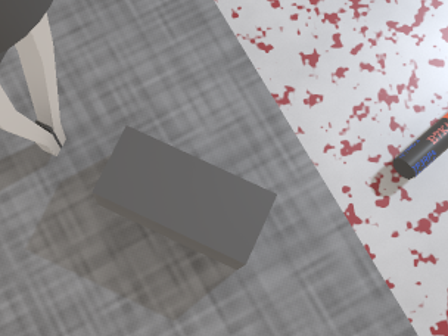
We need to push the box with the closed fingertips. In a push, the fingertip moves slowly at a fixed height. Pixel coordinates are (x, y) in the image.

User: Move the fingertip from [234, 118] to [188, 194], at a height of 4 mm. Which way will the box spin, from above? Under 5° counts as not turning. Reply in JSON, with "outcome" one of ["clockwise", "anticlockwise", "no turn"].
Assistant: {"outcome": "no turn"}
